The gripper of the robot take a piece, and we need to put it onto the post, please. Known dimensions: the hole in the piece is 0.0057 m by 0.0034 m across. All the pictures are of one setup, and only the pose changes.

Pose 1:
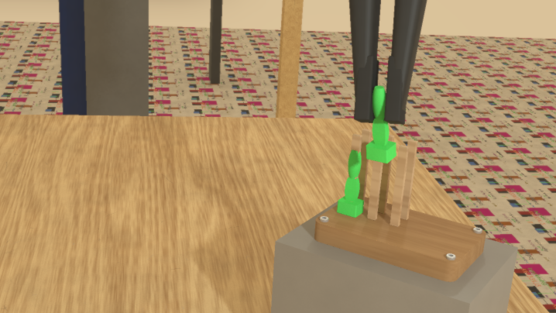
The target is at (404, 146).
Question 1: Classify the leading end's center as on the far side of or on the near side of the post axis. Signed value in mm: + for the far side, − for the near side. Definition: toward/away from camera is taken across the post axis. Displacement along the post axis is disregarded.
-31.3
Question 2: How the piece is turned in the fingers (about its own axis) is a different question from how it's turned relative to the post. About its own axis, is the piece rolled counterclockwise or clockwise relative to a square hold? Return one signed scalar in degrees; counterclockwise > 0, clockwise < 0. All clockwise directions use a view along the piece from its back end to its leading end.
-18.4
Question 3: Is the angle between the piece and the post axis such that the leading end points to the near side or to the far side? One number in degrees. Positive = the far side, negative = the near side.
7.4
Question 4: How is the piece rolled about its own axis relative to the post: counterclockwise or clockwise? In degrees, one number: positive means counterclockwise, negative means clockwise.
-3.4
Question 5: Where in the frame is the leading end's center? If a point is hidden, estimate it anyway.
(381, 157)

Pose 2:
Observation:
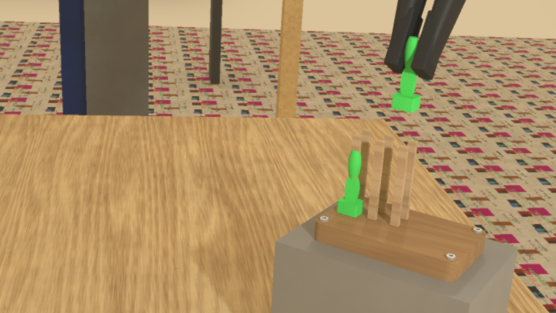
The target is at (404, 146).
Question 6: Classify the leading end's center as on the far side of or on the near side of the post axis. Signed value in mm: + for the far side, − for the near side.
1.0
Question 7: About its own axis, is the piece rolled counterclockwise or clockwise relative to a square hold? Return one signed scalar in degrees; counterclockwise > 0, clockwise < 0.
0.0
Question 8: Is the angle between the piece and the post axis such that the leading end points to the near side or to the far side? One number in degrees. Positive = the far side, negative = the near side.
0.0
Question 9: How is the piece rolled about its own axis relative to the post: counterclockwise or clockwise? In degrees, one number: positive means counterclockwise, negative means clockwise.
0.0
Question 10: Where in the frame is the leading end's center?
(405, 108)

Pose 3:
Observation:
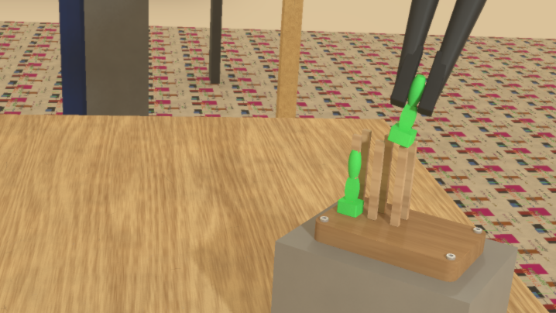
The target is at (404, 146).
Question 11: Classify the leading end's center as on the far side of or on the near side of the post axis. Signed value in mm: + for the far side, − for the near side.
1.0
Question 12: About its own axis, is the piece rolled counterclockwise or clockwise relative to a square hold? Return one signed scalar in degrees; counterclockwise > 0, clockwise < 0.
-10.2
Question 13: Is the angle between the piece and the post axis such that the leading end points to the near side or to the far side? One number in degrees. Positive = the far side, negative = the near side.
3.9
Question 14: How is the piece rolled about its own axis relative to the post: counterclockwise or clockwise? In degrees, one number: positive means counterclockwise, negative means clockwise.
5.7
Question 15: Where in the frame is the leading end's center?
(400, 141)

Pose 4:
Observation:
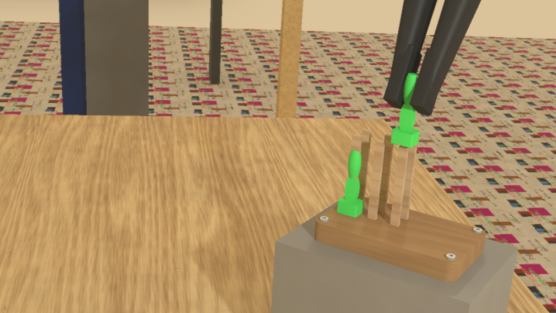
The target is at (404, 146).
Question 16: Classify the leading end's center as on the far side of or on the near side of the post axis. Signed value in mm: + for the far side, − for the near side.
0.0
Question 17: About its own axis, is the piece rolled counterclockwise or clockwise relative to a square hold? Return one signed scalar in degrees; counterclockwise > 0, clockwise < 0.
0.0
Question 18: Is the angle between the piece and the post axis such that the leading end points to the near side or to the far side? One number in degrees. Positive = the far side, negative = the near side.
0.0
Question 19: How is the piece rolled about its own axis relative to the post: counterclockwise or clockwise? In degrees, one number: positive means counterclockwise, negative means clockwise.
0.0
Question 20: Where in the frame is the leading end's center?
(404, 143)

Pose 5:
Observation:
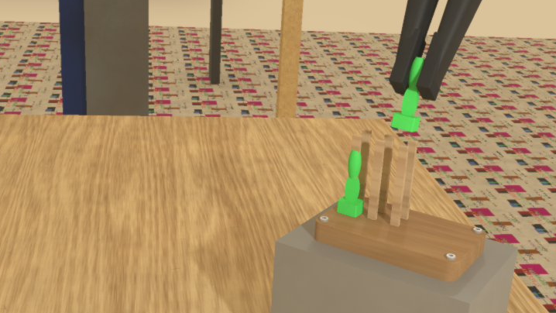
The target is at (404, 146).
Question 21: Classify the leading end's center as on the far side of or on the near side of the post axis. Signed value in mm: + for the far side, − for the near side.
-3.1
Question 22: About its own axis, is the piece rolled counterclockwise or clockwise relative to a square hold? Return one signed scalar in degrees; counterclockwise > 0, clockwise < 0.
0.2
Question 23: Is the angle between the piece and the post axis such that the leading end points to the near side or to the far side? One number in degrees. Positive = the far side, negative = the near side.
-9.6
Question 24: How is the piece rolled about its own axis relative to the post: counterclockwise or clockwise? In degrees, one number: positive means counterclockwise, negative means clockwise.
3.0
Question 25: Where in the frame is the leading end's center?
(404, 128)

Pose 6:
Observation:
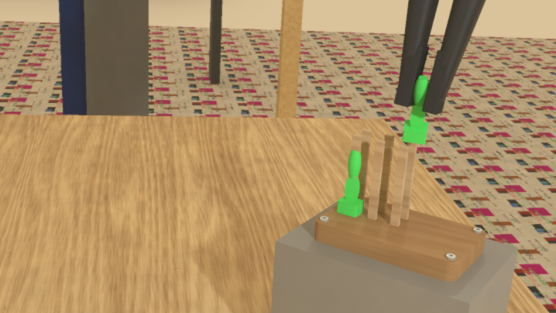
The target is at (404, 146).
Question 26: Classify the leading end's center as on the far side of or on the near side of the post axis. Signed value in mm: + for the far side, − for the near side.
-2.2
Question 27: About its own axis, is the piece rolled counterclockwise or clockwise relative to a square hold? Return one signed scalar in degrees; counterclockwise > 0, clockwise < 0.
11.9
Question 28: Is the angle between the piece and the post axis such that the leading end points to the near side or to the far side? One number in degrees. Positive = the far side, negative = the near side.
19.3
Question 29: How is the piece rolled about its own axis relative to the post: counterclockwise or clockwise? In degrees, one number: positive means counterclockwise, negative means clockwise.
19.8
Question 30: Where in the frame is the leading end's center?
(414, 137)

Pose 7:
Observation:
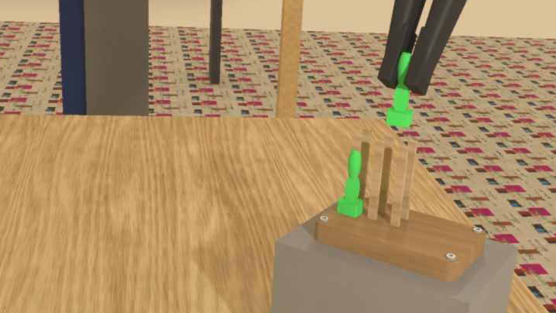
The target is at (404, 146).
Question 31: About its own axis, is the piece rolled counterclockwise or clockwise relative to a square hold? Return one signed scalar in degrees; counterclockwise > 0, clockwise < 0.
11.6
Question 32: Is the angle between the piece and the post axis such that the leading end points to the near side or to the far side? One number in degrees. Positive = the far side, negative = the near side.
0.0
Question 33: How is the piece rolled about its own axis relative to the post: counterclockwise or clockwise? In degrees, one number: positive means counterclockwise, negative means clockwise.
10.7
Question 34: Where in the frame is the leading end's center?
(398, 123)

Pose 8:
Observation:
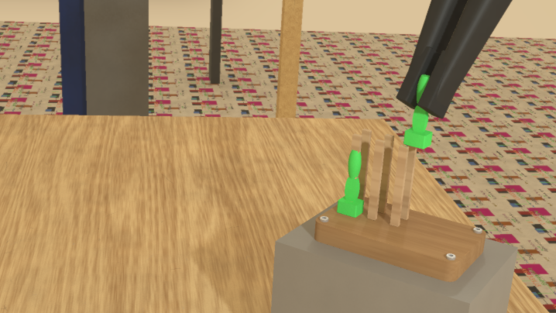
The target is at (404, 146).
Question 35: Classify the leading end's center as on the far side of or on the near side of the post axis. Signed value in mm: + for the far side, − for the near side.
4.4
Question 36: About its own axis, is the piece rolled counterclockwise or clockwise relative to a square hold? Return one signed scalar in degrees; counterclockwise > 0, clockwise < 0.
15.0
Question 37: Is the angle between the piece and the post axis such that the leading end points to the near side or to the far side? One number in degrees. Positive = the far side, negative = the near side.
0.0
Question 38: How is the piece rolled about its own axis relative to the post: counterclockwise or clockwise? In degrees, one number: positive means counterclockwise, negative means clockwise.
-2.2
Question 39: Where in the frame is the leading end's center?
(417, 144)
